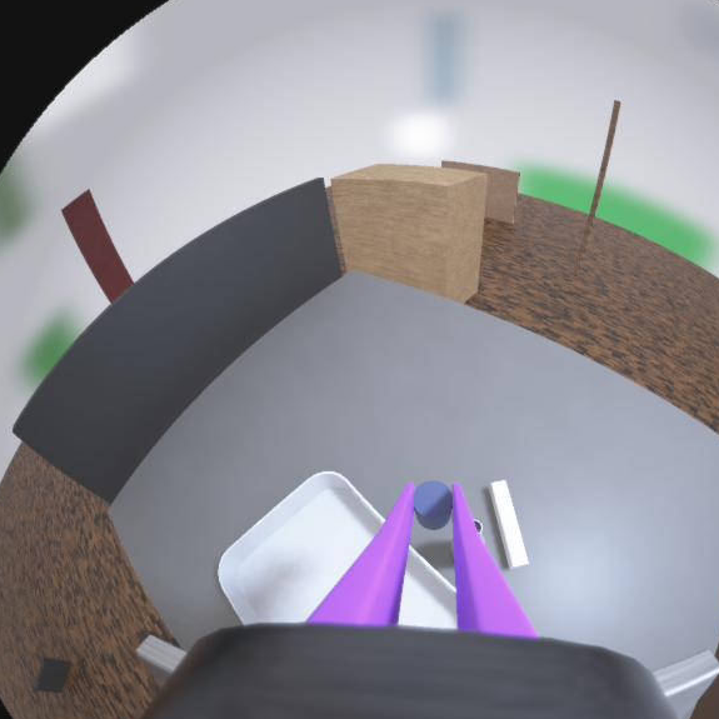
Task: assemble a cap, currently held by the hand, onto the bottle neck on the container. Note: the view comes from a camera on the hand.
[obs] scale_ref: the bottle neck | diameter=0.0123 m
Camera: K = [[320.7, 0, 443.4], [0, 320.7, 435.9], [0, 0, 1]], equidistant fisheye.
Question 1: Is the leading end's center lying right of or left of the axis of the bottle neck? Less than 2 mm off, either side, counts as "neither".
left
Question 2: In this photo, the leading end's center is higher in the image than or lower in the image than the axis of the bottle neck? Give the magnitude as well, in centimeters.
lower, 1.4 cm
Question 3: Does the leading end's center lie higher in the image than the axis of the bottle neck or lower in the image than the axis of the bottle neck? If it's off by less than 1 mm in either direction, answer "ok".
lower
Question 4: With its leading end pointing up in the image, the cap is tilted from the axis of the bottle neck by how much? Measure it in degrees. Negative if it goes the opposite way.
0
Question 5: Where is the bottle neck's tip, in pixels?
[474, 527]
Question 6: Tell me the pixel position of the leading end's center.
[433, 513]
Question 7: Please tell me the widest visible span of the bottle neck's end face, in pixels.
18 px
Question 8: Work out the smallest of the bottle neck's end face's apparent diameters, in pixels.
17 px
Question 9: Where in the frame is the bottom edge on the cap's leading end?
[433, 530]
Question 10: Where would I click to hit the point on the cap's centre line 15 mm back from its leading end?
[432, 502]
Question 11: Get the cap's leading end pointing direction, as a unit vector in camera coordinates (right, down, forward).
[-0.01, 0.52, 0.85]
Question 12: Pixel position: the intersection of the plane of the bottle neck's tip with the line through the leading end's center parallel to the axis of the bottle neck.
[435, 547]
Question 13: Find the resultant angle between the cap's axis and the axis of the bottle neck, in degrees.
0°
